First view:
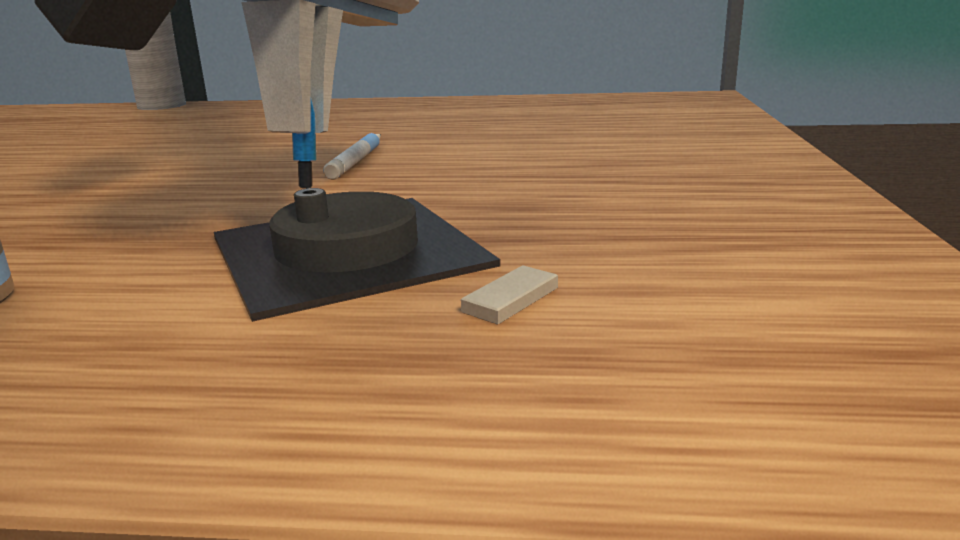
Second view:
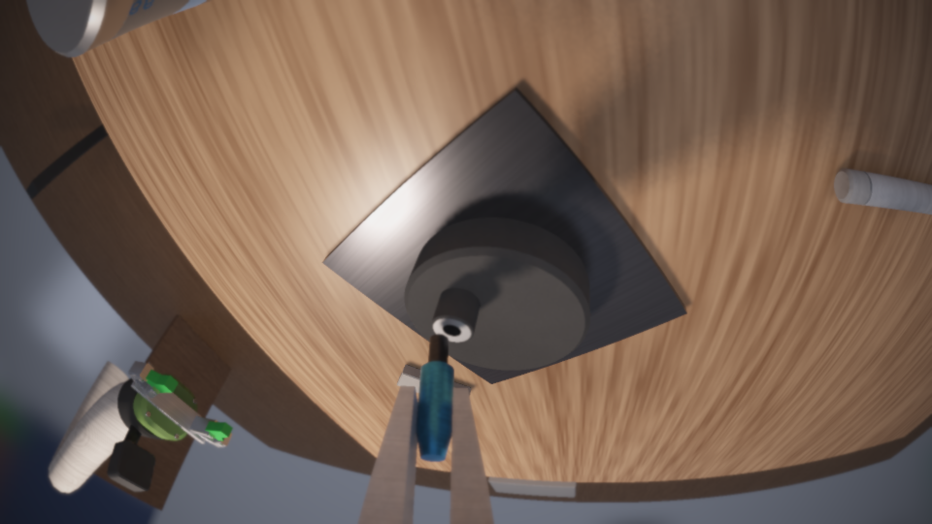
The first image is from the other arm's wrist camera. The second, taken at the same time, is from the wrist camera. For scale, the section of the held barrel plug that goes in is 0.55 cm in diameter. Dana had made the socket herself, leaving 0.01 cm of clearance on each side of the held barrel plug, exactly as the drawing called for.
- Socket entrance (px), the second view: (451, 330)
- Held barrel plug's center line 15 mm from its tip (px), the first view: (304, 149)
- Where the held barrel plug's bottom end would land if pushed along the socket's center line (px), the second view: (441, 329)
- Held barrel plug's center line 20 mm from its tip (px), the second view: (435, 399)

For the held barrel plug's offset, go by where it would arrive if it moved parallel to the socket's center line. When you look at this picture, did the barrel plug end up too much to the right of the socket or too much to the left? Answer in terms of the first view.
left

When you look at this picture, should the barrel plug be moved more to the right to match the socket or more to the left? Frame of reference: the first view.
right
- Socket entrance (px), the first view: (309, 192)

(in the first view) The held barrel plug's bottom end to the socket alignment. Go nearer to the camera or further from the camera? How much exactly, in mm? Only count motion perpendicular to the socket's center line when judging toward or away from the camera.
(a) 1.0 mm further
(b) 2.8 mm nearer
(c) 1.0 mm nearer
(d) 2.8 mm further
d

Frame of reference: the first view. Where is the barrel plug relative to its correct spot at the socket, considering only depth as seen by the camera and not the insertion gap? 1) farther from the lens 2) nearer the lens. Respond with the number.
2
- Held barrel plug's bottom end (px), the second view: (439, 337)

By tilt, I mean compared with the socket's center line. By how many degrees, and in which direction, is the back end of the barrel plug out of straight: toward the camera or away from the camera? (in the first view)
10°, away from the camera

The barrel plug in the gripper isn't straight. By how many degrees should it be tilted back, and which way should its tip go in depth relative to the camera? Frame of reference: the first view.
10°, tip away from the camera
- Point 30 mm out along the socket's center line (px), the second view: (425, 425)
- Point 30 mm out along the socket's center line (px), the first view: (299, 117)
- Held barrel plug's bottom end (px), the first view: (305, 187)
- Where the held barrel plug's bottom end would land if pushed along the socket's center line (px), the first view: (306, 194)
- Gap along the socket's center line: 2.8 mm

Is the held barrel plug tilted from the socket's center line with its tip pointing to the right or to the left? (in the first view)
Left
